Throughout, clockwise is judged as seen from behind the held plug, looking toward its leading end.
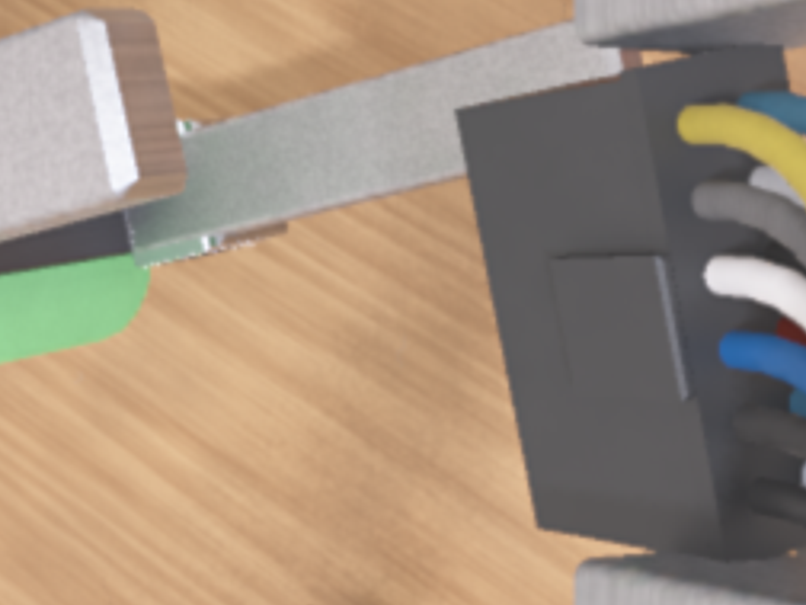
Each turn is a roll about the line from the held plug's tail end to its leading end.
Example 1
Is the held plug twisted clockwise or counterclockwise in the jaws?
counterclockwise

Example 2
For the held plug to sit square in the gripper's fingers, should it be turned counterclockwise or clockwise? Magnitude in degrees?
clockwise, 13 degrees
